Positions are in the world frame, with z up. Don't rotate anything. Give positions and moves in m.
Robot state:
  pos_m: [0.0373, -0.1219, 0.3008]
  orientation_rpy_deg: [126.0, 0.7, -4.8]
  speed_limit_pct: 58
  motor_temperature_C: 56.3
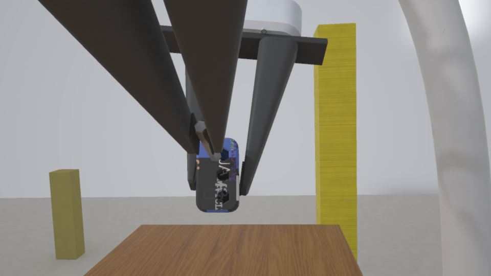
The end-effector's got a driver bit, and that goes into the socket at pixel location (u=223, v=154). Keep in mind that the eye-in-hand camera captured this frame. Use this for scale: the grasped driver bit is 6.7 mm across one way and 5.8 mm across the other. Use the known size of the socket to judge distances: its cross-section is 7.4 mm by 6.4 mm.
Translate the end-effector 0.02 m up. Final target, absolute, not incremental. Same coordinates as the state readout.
[0.0373, -0.1219, 0.3208]
